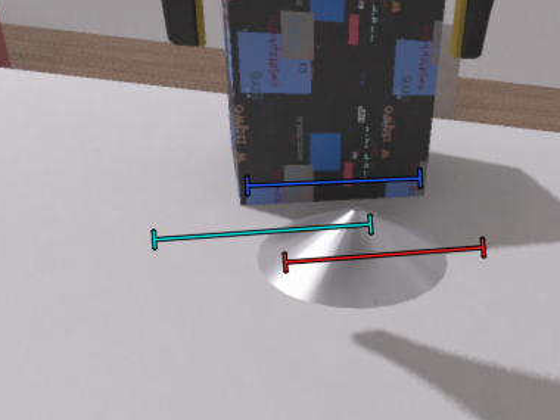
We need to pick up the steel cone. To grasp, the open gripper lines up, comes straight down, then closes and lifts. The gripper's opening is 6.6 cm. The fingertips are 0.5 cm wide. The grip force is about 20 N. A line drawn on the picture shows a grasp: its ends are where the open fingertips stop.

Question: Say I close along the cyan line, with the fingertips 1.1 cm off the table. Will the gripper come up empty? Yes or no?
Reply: Yes
